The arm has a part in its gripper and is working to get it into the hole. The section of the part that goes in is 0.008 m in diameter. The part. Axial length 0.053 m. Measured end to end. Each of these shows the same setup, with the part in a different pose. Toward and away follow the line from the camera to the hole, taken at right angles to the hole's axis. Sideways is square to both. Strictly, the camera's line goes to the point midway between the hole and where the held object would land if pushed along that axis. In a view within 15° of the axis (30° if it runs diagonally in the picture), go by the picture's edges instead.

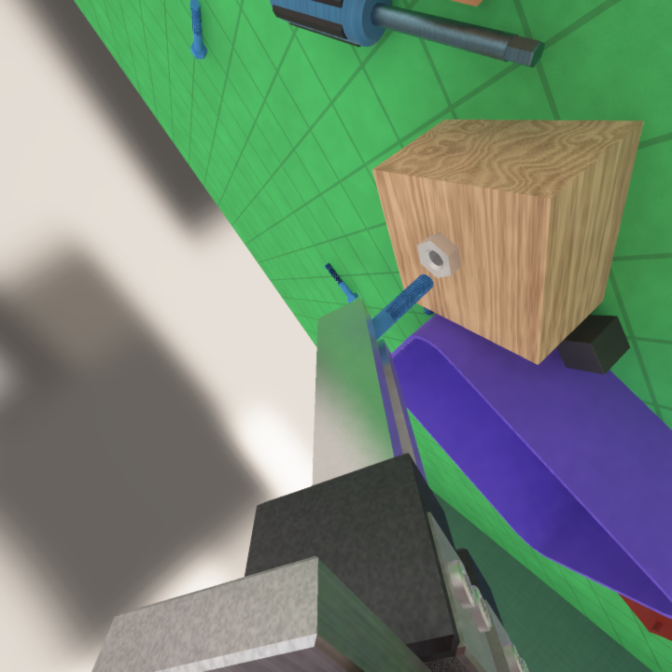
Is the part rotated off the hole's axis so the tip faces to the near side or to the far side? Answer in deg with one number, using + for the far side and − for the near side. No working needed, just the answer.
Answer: 7
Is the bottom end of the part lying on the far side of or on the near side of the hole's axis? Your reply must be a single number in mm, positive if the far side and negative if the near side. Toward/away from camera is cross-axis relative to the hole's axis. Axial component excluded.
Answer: -1
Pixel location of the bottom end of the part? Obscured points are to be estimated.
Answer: [426, 281]
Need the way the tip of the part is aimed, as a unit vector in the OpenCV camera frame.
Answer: [0.71, -0.62, 0.34]
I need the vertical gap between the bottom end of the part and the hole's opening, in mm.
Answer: 10

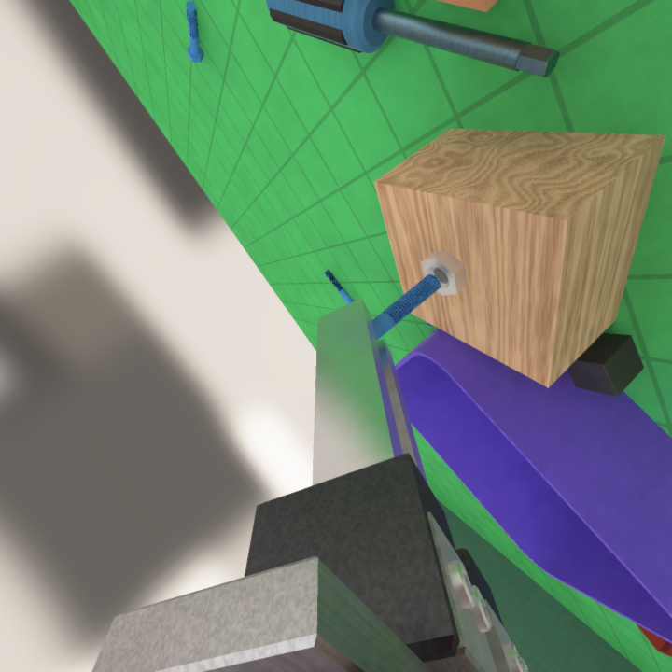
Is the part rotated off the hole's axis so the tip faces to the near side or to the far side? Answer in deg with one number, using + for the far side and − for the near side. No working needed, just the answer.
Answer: 0
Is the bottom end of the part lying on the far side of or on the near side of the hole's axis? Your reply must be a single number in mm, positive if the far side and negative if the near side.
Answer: 0
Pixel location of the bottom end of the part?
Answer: [434, 281]
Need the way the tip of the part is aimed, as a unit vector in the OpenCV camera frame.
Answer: [0.76, -0.61, 0.22]
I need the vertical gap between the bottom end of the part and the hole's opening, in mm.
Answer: 3

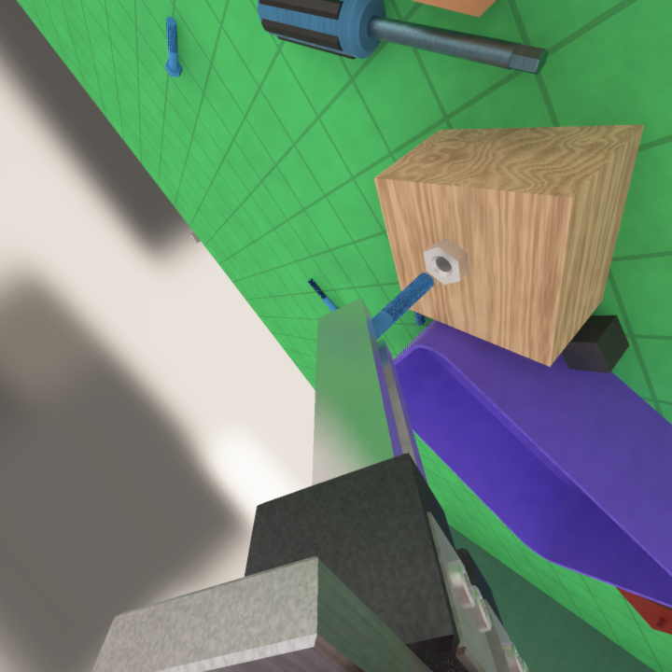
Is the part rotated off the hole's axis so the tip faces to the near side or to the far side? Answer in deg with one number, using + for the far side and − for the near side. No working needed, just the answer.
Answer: 0
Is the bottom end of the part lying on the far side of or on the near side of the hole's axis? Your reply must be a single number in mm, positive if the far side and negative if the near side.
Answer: 0
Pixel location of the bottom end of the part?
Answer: [427, 279]
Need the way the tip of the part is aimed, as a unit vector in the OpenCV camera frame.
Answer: [0.71, -0.63, 0.31]
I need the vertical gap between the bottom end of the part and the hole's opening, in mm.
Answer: 10

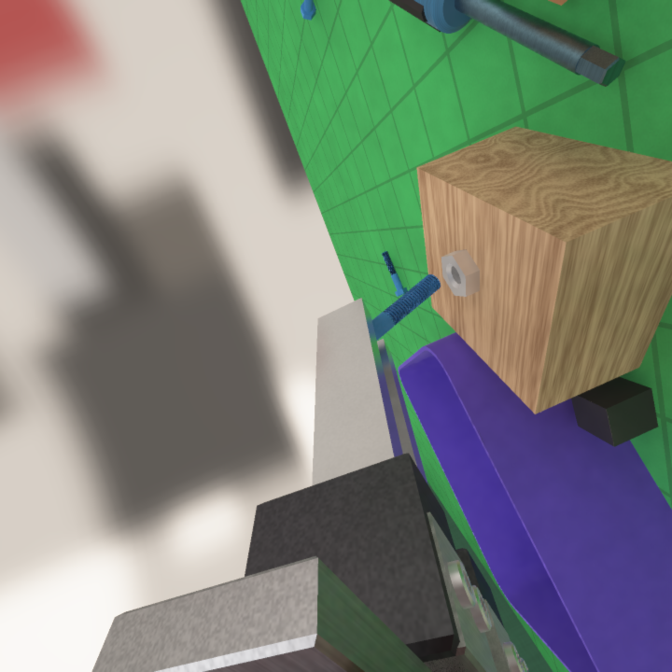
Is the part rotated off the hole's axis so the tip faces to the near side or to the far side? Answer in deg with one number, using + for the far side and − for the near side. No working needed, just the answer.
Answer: 11
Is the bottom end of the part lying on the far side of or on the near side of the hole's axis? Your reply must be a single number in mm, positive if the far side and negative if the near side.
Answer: 1
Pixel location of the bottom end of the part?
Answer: [434, 281]
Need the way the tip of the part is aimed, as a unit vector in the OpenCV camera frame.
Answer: [0.76, -0.61, 0.22]
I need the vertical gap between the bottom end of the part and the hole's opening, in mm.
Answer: 8

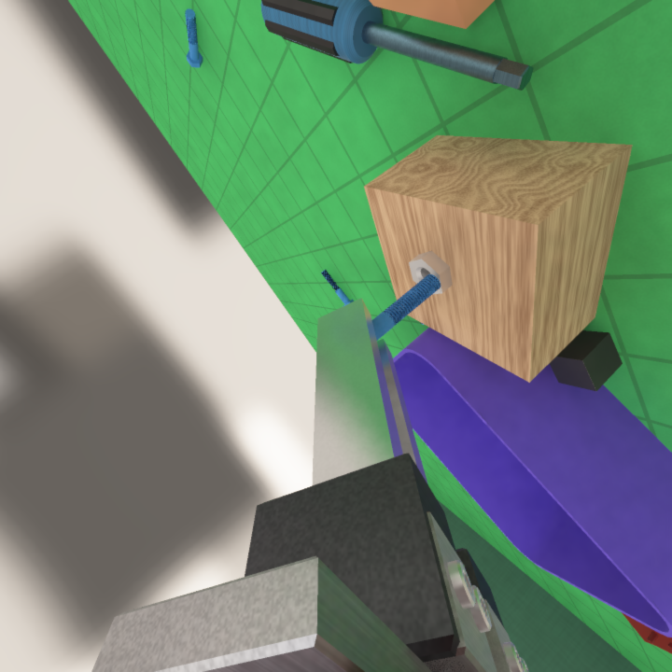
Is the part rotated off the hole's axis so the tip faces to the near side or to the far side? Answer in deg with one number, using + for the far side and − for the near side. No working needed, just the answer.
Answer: 0
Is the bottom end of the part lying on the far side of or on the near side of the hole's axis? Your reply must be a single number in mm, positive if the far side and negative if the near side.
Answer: -8
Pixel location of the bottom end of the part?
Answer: [434, 281]
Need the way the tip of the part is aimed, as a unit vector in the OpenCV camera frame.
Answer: [0.76, -0.61, 0.22]
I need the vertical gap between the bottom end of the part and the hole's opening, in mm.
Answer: 3

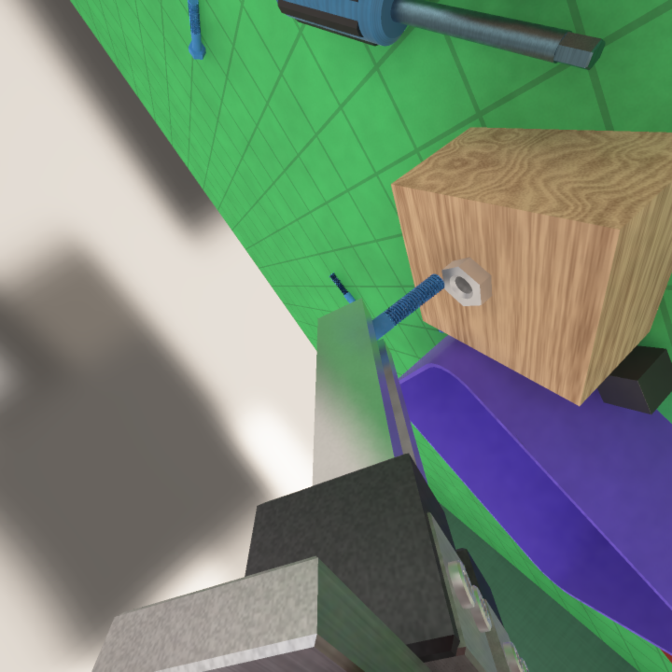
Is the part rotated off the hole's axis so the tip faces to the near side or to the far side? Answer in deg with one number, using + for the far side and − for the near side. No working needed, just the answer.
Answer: -5
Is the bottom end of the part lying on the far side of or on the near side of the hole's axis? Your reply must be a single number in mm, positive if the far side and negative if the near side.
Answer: 6
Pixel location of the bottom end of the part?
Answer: [438, 280]
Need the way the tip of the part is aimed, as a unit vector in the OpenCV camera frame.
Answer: [0.79, -0.60, 0.12]
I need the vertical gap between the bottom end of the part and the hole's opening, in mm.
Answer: 2

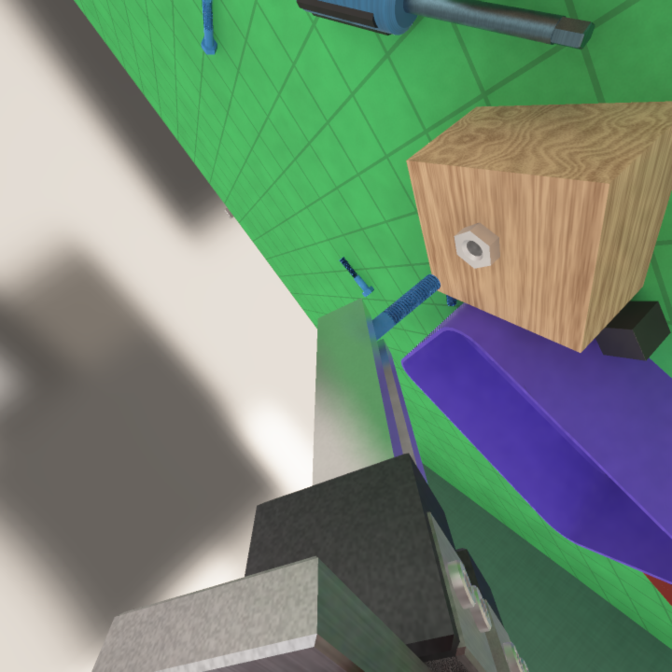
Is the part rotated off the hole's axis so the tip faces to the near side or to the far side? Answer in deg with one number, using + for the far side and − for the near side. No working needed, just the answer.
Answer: 1
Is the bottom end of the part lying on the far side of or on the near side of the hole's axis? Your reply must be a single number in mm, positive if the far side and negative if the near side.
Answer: -2
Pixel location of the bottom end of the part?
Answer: [434, 281]
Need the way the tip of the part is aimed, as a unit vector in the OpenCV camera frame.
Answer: [0.76, -0.61, 0.22]
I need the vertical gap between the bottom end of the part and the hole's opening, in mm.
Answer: 25

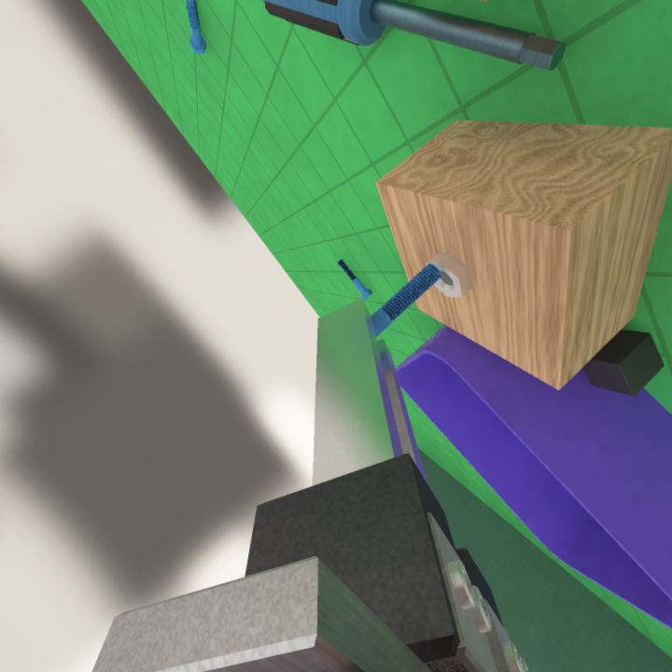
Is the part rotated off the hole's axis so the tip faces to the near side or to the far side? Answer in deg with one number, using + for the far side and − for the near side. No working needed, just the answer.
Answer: -7
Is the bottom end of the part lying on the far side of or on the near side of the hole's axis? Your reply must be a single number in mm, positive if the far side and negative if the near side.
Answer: -6
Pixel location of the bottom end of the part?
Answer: [435, 270]
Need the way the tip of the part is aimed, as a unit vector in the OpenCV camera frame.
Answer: [0.74, -0.67, 0.02]
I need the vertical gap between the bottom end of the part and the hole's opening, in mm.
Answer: 3
